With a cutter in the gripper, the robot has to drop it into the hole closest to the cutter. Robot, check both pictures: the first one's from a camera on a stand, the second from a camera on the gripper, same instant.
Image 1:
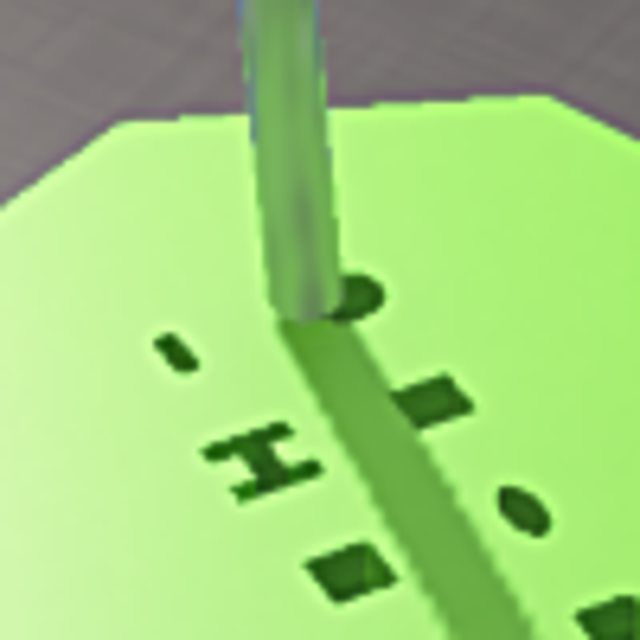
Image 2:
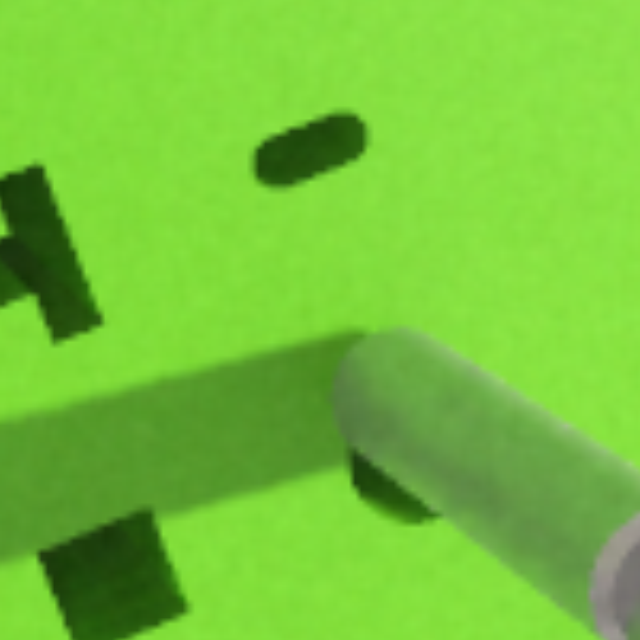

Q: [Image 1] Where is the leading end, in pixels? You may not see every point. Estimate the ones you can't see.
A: [306, 302]
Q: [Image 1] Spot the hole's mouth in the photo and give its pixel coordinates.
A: [344, 296]
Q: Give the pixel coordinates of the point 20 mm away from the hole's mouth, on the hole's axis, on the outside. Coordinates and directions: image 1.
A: [337, 118]
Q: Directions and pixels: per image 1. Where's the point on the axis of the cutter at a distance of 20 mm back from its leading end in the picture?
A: [289, 124]
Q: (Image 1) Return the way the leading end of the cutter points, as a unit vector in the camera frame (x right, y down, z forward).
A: [0.03, 0.64, 0.77]
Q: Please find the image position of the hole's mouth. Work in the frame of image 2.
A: [417, 455]
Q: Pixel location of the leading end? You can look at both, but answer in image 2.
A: [393, 392]
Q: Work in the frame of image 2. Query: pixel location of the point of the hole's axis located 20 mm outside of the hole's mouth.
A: [544, 565]
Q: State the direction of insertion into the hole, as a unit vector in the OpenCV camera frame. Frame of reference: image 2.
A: [-0.41, -0.36, 0.84]
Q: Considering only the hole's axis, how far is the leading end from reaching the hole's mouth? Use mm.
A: 1 mm
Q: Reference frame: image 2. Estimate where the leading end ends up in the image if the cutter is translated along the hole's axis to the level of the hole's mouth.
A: [386, 387]
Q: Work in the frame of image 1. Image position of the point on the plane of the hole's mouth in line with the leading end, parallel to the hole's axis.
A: [306, 312]
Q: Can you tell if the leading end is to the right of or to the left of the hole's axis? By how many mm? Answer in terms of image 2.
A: 1 mm left
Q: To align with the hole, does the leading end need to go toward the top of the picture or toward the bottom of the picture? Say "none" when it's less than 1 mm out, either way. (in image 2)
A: Down
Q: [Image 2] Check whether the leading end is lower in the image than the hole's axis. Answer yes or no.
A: No
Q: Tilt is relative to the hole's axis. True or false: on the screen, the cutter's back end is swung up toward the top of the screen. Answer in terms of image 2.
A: True
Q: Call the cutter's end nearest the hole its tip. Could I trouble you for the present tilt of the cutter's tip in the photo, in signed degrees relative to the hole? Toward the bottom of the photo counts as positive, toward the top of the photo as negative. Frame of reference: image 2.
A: +2°
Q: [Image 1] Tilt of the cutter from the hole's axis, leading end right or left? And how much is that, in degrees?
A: 2 degrees right
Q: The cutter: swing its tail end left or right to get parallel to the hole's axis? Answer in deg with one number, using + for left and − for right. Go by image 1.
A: -2
